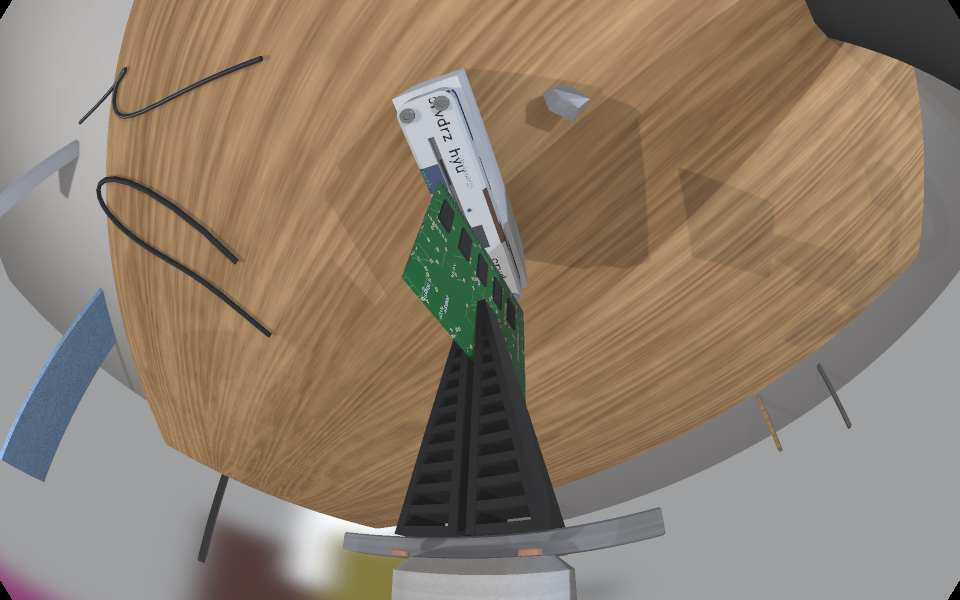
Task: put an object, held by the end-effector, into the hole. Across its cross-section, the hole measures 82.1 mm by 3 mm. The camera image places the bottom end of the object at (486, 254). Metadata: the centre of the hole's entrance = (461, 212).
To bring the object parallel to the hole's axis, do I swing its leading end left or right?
Left
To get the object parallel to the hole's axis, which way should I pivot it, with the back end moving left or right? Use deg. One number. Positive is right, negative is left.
3
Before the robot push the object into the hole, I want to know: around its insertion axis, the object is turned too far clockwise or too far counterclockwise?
Too far counterclockwise
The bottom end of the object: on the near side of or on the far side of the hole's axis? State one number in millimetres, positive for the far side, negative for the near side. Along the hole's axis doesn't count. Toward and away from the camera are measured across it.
7.4
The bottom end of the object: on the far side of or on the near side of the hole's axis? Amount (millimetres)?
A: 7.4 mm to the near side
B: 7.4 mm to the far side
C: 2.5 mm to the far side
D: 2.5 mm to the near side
B
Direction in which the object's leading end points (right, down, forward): [0.06, -0.69, 0.73]
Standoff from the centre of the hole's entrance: 24.7 mm
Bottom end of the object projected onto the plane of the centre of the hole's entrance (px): (486, 226)
